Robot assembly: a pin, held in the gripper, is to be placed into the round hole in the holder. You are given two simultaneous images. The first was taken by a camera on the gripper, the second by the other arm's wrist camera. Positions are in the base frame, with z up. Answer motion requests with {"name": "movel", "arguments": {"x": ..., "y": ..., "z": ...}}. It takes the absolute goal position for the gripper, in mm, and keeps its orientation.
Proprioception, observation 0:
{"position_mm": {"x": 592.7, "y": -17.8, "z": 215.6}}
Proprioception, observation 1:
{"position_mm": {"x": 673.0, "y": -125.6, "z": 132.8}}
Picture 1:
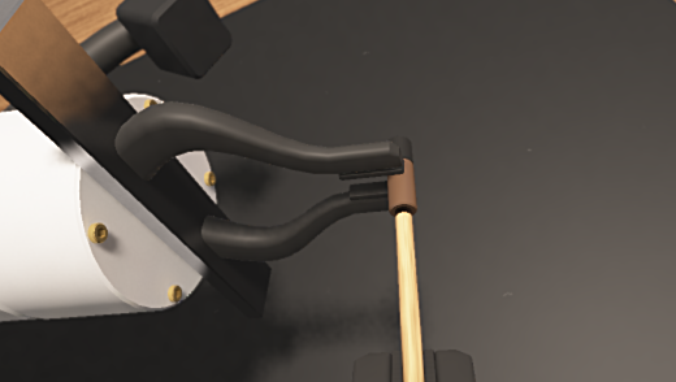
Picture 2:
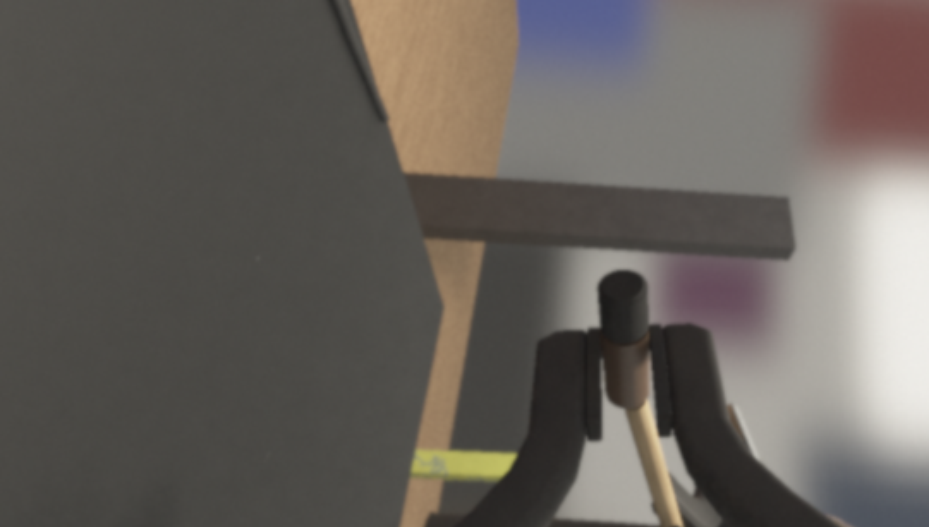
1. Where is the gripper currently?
{"x": 673.0, "y": -125.6, "z": 132.8}
